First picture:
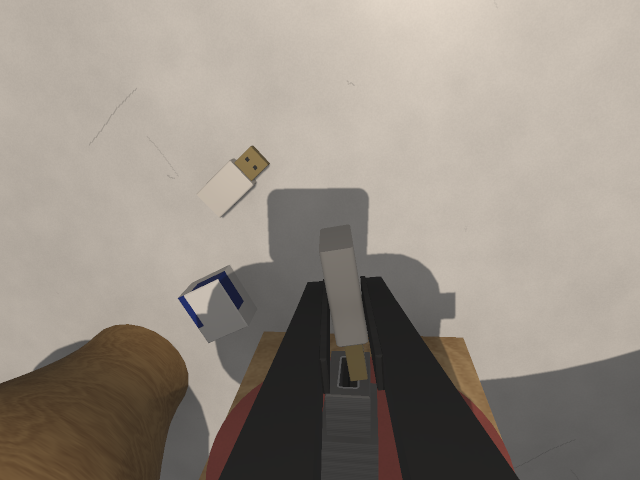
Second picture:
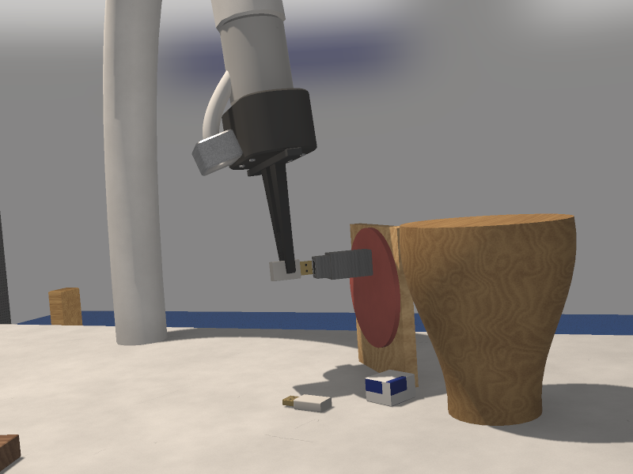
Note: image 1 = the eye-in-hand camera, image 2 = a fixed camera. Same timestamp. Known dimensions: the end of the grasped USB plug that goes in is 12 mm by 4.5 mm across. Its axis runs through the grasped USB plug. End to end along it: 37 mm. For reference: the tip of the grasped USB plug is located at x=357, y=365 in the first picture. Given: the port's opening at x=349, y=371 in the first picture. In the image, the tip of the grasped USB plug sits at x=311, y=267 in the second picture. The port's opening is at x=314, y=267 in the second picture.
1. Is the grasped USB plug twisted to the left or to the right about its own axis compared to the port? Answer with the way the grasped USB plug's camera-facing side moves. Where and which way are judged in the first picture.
right
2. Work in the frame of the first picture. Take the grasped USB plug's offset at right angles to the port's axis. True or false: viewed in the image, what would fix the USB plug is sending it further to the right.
False
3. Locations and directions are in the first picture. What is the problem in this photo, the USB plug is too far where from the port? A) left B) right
B
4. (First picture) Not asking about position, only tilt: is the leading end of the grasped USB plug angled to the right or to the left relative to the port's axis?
right
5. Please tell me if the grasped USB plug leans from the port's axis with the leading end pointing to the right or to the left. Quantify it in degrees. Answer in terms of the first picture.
right, 7 degrees
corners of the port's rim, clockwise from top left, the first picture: x=341, y=357, x=358, y=357, x=357, y=387, x=338, y=386
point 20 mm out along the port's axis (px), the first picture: x=347, y=306
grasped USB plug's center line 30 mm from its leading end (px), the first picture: x=340, y=265
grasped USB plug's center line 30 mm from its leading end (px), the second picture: x=279, y=270
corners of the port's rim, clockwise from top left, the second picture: x=313, y=260, x=314, y=260, x=315, y=274, x=313, y=274
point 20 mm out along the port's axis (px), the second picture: x=292, y=269
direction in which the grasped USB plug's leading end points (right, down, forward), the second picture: [0.90, -0.08, 0.42]
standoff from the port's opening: 2.1 mm
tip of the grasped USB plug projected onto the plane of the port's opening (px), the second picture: x=313, y=267
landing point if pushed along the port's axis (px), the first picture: x=357, y=372
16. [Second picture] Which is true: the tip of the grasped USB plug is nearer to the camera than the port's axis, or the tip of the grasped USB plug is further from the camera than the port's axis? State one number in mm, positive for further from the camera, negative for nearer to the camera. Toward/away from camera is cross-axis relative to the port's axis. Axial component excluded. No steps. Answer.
2.3
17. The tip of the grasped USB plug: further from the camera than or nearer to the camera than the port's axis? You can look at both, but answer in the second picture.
further
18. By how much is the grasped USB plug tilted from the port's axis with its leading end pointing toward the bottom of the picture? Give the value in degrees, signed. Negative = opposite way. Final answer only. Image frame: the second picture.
0
